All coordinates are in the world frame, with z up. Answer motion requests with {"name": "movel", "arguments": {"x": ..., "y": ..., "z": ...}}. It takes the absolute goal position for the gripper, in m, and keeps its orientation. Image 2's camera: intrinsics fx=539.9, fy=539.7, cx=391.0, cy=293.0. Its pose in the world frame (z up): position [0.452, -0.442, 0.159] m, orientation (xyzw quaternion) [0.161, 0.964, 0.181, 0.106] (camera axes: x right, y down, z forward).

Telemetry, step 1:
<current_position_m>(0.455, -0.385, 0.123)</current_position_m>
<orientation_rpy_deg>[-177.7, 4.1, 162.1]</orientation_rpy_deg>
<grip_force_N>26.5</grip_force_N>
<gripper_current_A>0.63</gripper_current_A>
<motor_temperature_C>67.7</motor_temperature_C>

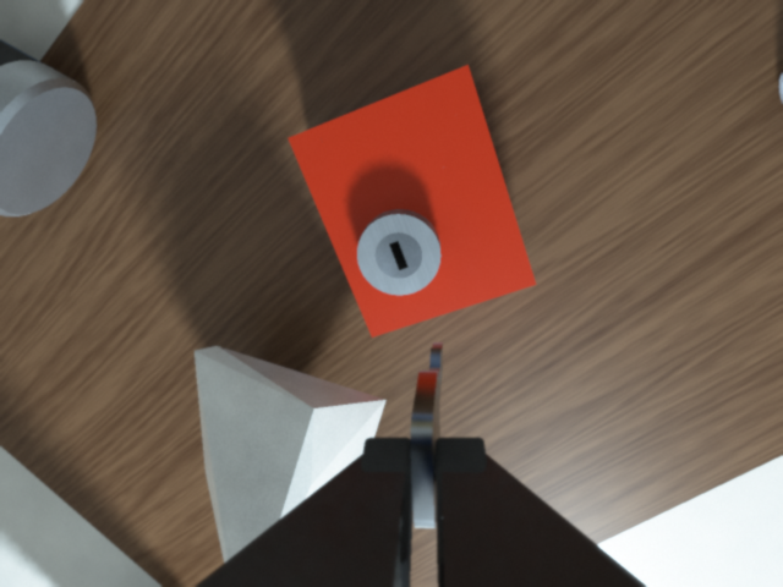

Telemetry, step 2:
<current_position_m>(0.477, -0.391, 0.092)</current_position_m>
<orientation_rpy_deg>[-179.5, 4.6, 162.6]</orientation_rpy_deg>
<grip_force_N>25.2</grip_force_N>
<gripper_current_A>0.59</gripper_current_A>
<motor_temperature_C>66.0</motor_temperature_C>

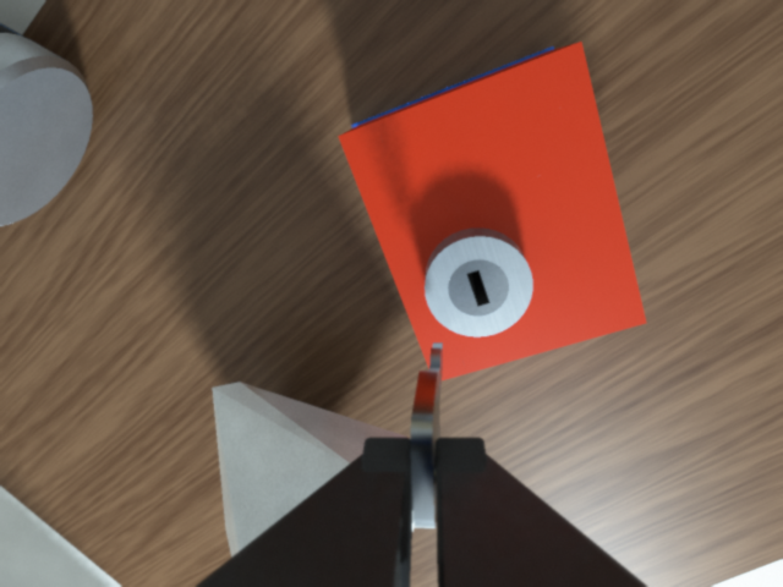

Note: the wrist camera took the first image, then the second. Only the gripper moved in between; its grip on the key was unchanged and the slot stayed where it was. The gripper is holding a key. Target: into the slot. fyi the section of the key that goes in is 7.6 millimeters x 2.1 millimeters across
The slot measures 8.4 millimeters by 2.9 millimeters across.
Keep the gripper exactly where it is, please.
{"name": "movel", "arguments": {"x": 0.477, "y": -0.391, "z": 0.092}}
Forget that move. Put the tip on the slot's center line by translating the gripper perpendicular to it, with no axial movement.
{"name": "movel", "arguments": {"x": 0.465, "y": -0.399, "z": 0.091}}
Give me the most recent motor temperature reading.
66.0 C
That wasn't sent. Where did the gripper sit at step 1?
(0.455, -0.385, 0.123)
